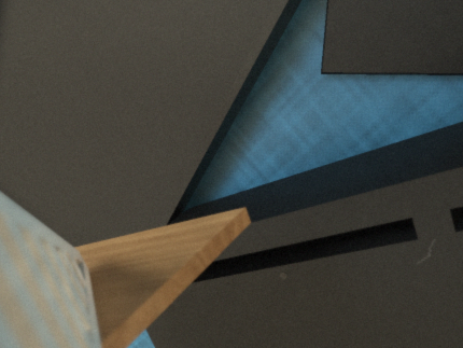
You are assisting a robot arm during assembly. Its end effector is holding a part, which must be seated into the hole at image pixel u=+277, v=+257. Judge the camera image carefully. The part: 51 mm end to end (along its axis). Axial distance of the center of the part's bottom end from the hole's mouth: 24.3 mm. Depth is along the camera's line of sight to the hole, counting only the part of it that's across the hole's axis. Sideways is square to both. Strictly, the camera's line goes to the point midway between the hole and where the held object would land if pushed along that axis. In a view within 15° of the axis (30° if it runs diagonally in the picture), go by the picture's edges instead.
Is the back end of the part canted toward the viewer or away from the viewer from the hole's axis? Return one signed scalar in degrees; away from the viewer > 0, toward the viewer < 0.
0
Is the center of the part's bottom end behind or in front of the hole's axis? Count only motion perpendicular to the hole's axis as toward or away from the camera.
Behind
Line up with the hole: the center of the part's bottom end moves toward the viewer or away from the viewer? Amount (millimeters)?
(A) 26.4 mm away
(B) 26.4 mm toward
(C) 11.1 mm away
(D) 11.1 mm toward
D
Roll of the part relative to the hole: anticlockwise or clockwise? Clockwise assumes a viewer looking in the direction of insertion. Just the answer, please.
Clockwise
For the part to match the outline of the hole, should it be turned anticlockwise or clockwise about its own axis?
Anticlockwise
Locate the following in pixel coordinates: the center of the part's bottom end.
[132, 240]
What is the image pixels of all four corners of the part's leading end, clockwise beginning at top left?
[46, 253], [246, 206], [251, 222], [52, 264]
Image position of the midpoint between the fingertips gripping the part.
[60, 293]
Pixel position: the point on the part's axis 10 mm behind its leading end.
[109, 258]
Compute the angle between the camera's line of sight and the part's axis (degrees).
44
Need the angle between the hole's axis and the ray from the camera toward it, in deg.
34
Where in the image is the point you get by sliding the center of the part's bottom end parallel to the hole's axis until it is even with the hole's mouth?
[179, 204]
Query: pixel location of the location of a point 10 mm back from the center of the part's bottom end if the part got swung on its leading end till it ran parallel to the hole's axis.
[109, 258]
